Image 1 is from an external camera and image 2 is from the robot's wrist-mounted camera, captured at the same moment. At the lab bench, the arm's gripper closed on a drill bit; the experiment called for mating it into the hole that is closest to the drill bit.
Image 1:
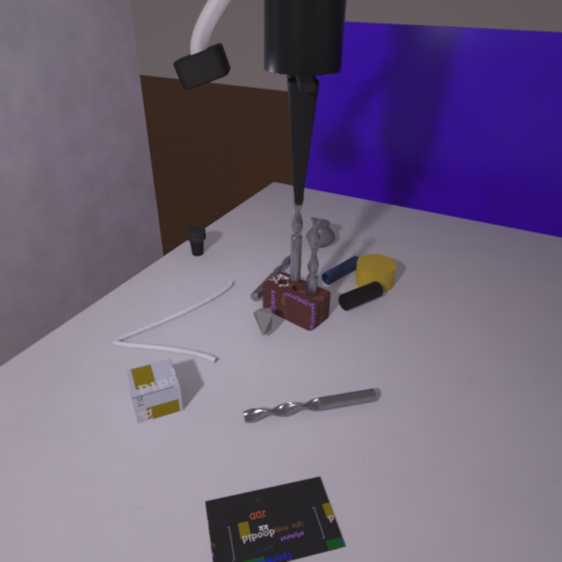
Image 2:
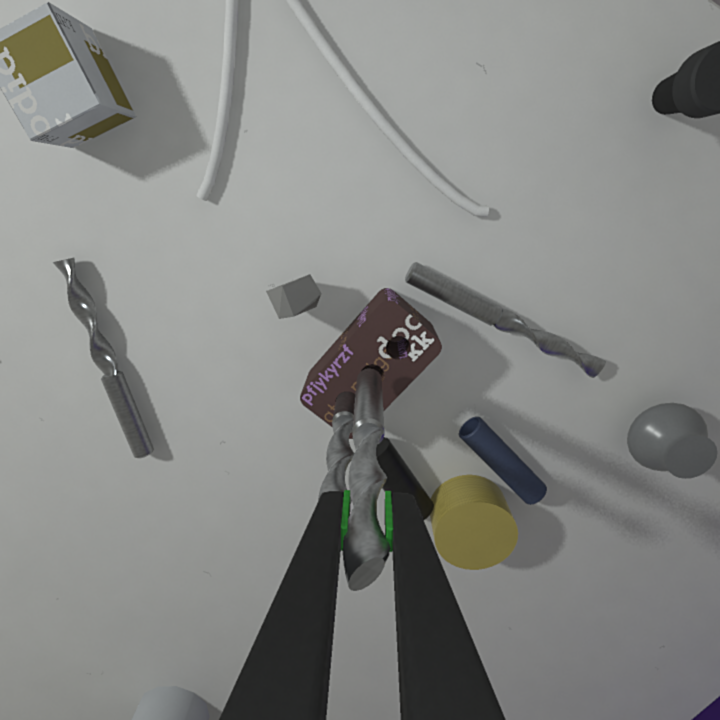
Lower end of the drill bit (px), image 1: [295, 279]
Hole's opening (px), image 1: [297, 287]
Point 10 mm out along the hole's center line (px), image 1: [297, 280]
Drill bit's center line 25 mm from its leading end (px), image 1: [295, 259]
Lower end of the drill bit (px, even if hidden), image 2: [369, 379]
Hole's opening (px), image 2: [372, 375]
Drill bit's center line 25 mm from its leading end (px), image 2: [368, 401]
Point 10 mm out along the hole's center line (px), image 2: [372, 383]
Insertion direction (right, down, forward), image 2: [0.03, -0.33, 0.94]
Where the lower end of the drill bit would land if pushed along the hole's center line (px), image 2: [369, 370]
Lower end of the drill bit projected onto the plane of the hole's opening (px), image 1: [294, 288]
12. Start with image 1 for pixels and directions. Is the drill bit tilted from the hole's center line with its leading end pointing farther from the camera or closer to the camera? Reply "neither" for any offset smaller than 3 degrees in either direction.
neither
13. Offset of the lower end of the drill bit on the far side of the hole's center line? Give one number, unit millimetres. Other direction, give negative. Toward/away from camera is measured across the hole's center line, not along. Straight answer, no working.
-2
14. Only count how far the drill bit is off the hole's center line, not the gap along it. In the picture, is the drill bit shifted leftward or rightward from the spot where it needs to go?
It's shifted leftward.
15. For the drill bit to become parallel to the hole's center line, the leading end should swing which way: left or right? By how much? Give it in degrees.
0 degrees
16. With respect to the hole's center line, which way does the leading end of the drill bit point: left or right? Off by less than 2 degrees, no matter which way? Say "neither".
neither
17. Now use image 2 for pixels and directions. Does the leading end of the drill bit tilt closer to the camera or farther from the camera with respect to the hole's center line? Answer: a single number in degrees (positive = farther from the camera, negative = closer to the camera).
0
